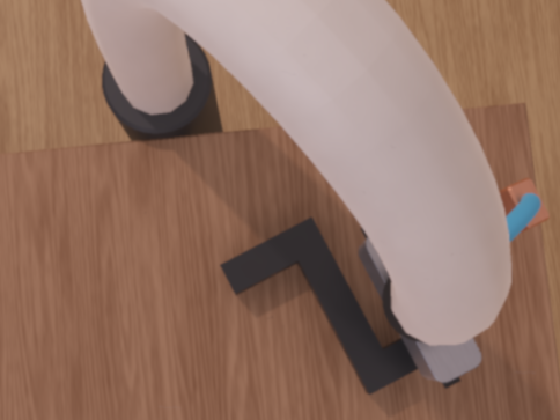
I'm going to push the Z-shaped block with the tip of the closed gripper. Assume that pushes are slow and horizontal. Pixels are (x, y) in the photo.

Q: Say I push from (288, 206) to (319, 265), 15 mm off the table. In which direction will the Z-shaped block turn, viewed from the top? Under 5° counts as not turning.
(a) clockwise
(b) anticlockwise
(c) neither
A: c
